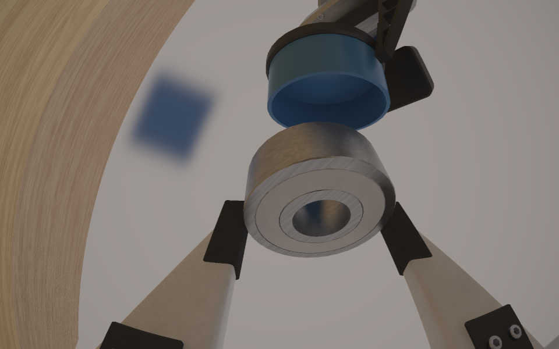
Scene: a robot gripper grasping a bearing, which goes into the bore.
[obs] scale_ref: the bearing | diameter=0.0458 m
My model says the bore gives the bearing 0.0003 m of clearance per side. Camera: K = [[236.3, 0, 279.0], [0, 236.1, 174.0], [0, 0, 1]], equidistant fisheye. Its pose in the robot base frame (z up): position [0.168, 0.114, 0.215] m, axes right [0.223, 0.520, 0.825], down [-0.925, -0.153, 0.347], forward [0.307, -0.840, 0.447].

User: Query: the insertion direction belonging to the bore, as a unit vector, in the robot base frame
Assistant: [0.98, -0.05, -0.21]
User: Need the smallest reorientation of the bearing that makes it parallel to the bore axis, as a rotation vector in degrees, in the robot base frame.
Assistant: [7, 16, 30]
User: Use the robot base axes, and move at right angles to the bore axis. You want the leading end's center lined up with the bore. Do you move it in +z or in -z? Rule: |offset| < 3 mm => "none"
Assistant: +z
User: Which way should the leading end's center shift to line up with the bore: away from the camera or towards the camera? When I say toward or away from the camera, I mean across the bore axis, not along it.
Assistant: Away
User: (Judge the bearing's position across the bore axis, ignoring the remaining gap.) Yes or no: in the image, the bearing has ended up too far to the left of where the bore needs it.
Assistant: Yes
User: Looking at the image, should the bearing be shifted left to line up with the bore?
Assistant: No
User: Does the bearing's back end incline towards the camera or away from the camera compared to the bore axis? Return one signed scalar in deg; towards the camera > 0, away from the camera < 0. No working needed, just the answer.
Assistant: +34.0
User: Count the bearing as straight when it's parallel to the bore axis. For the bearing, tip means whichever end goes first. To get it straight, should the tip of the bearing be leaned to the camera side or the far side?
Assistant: Lean it 34.0° to the camera side.
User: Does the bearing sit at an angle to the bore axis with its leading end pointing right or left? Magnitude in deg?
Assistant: Left, 8.0°
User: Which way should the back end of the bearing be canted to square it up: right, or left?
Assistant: It should be canted left.
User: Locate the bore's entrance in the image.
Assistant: [329, 110]
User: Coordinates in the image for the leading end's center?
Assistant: [314, 181]
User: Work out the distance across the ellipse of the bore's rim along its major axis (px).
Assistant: 115 px
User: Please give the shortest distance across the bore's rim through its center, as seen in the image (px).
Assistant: 59 px
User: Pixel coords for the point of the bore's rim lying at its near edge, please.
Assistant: [328, 74]
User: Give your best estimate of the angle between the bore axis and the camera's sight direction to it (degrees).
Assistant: 60.1°
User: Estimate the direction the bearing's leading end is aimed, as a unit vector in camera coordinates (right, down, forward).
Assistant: [-0.01, -0.65, 0.76]
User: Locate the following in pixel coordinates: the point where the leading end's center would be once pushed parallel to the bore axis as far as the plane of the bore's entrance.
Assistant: [312, 104]
